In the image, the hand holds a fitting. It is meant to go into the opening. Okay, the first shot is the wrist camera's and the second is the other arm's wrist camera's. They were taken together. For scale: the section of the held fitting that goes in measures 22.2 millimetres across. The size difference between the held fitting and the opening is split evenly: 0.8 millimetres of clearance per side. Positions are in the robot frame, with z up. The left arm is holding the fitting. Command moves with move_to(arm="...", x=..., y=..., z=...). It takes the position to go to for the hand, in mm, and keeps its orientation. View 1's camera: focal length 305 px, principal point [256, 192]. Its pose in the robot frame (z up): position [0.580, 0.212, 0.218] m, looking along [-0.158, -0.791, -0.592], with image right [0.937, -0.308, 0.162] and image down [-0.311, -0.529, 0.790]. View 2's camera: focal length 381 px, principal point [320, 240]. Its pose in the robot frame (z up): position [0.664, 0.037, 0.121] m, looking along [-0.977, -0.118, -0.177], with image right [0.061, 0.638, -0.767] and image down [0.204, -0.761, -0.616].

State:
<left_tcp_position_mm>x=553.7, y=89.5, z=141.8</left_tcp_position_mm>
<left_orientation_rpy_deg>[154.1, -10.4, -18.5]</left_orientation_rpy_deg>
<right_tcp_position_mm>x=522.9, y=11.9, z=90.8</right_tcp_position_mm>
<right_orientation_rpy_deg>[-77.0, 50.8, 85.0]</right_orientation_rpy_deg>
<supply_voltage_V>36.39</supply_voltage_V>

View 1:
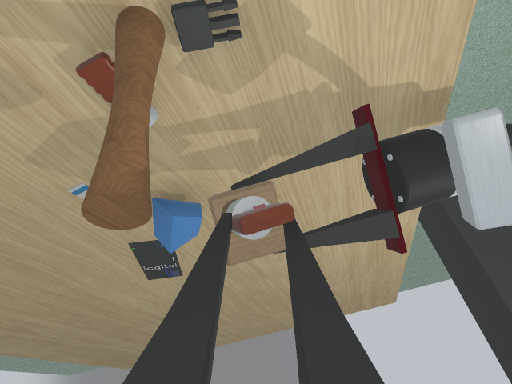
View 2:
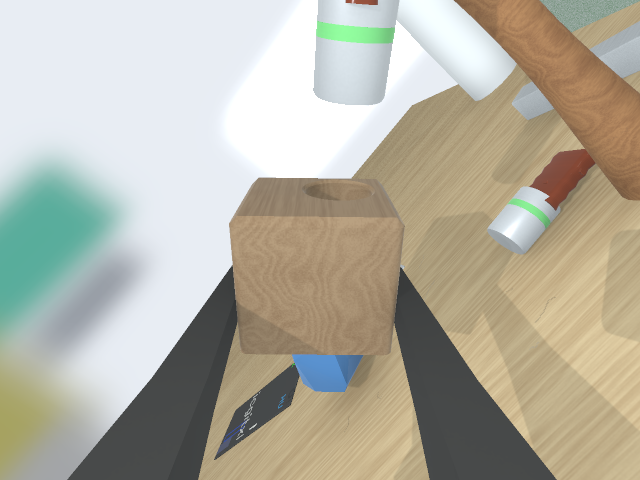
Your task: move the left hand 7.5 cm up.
move_to(arm="left", x=553.7, y=89.5, z=216.8)
